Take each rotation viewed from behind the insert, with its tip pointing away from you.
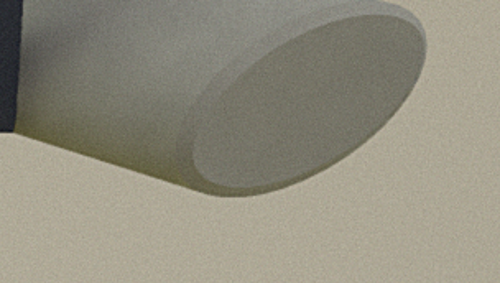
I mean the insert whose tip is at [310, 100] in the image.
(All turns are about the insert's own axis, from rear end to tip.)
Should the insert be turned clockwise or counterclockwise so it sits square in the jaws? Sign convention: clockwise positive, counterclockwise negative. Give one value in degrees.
-30
